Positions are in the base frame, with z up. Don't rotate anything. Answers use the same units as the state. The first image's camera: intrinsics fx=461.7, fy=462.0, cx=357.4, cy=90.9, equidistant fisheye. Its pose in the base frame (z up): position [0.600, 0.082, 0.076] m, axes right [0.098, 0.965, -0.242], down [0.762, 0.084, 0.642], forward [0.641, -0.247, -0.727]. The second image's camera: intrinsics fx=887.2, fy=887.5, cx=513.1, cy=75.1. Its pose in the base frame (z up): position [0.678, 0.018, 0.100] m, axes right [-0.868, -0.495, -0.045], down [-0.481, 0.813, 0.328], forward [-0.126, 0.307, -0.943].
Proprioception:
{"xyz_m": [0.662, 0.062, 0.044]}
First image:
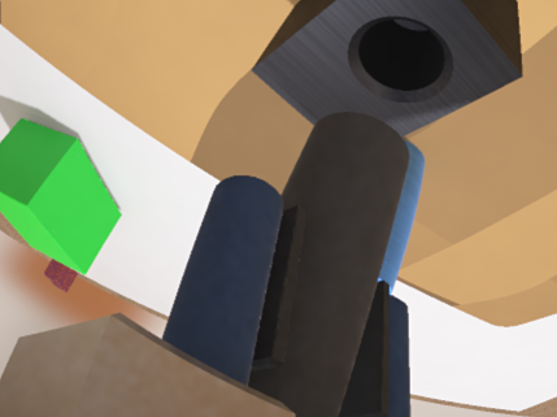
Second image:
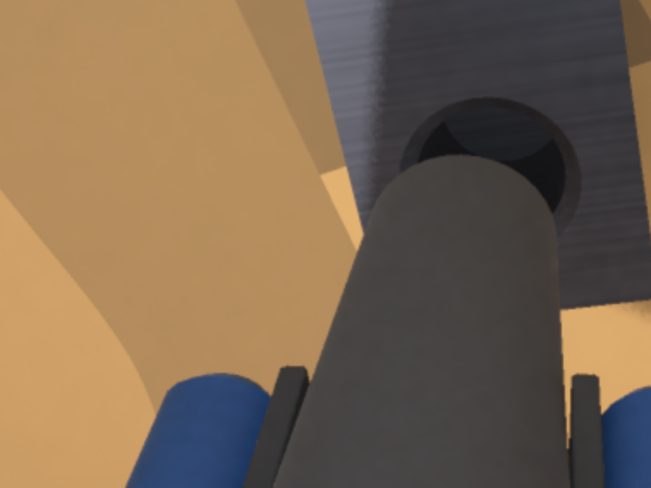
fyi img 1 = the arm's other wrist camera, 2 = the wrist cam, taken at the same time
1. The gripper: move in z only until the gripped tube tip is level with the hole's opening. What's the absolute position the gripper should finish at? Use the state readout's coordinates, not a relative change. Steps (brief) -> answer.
Now at [0.662, 0.062, 0.044]
Move by [0.000, 0.000, -0.023]
x: 0.662 + 0.000 = 0.662
y: 0.062 + 0.000 = 0.062
z: 0.044 - 0.023 = 0.021
Answer: [0.662, 0.062, 0.021]
